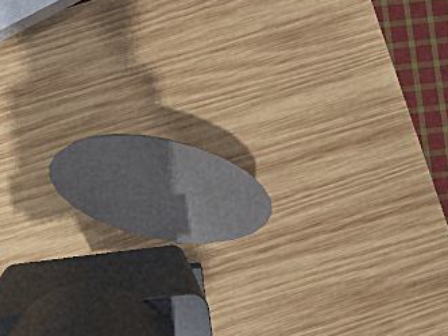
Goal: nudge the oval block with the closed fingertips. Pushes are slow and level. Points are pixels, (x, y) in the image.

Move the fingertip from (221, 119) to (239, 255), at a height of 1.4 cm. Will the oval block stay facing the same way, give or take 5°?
No
